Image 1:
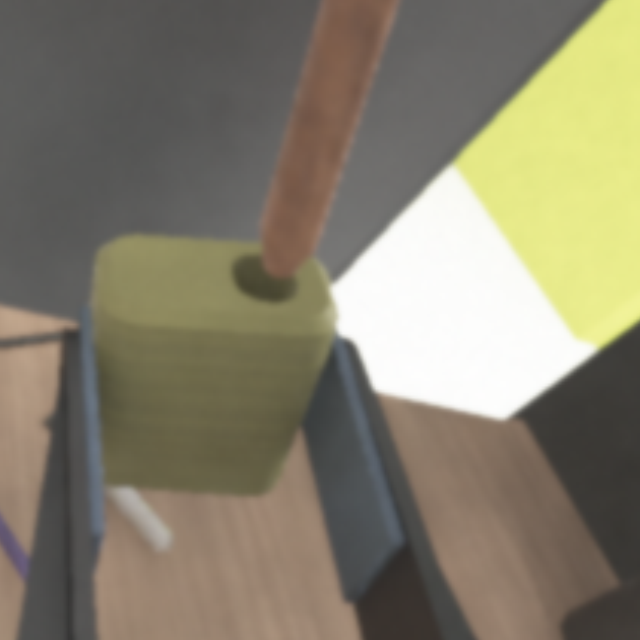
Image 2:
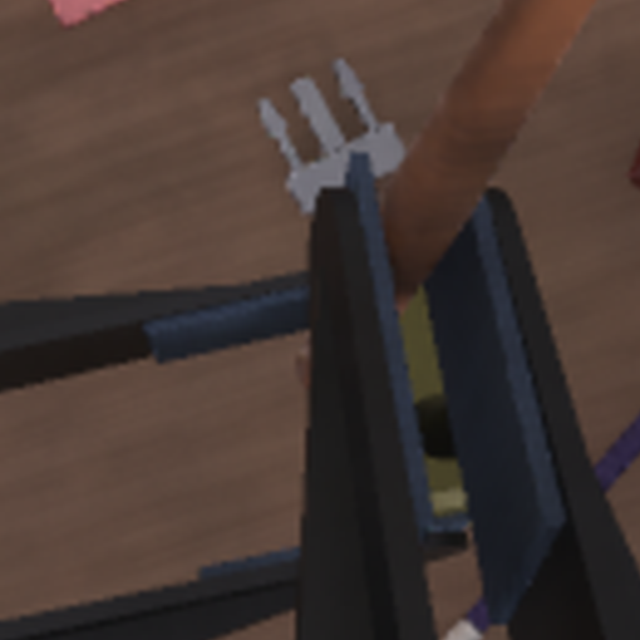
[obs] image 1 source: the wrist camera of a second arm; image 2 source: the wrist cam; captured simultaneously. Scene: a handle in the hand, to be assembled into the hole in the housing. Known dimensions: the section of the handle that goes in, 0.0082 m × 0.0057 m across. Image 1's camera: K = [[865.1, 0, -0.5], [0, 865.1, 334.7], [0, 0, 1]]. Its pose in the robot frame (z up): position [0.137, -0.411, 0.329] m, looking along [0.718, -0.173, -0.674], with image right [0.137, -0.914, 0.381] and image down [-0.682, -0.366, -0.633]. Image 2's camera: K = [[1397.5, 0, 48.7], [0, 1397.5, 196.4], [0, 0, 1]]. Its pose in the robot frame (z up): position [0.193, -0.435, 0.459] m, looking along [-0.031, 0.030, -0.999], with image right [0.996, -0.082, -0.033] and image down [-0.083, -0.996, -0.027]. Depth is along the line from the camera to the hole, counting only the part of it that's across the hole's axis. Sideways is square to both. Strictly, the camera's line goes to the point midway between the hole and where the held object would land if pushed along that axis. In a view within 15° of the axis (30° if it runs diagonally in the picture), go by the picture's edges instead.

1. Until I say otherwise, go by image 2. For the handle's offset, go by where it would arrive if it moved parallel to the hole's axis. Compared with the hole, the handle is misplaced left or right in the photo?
Left

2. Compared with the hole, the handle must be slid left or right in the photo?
Right

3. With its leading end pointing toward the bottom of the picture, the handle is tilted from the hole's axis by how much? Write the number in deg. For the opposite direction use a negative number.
0

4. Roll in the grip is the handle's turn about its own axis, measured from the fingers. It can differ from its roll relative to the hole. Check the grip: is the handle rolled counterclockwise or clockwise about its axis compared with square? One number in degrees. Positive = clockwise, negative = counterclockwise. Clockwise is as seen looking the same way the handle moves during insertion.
-8

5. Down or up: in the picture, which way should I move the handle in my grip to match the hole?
down

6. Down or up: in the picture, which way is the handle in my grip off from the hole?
up
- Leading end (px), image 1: (278, 265)
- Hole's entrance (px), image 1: (264, 277)
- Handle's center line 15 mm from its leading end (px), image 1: (313, 150)
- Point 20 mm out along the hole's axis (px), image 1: (299, 155)
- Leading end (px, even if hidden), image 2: (322, 376)
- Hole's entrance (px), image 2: (450, 425)
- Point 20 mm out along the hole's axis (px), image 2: (490, 387)
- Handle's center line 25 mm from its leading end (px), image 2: (358, 316)
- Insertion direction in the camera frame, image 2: [0.02, 0.39, 0.92]
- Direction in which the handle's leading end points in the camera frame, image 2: [0.02, 0.39, 0.92]
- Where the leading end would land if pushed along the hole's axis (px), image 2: (303, 408)
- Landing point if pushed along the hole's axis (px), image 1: (248, 366)

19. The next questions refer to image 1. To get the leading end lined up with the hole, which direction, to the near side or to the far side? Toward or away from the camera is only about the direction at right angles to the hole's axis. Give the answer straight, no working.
Far side

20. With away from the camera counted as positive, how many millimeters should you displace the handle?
20.2 mm
